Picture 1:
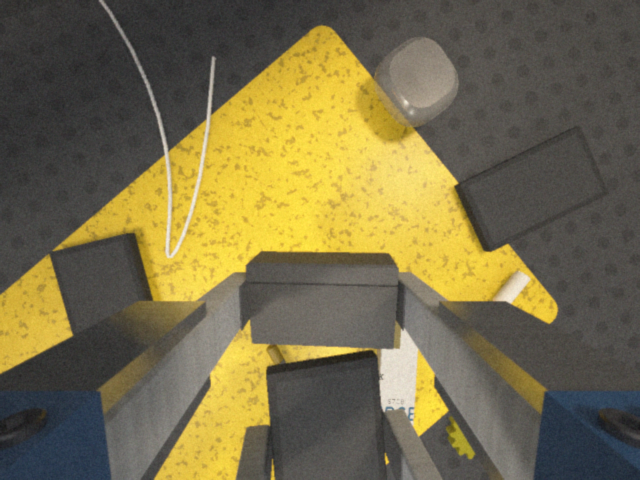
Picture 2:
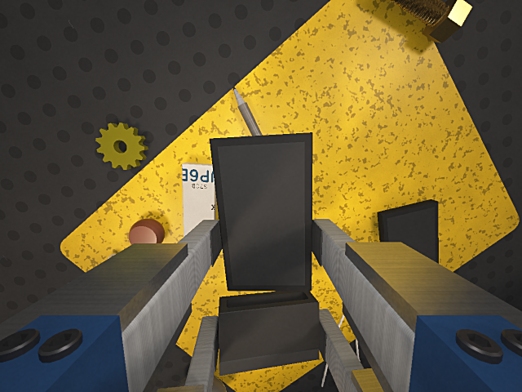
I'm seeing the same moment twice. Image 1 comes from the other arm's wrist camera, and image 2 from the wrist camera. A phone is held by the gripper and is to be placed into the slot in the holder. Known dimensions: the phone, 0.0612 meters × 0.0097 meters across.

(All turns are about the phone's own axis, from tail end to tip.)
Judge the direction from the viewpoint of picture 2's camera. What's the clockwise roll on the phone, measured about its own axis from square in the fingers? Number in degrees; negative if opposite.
3.2
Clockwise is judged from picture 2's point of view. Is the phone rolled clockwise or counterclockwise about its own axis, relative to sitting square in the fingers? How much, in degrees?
Clockwise, 3.2 degrees
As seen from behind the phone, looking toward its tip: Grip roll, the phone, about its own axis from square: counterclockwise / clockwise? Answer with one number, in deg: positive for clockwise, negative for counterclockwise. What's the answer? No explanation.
3.2
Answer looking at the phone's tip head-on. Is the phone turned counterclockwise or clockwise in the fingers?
Counterclockwise
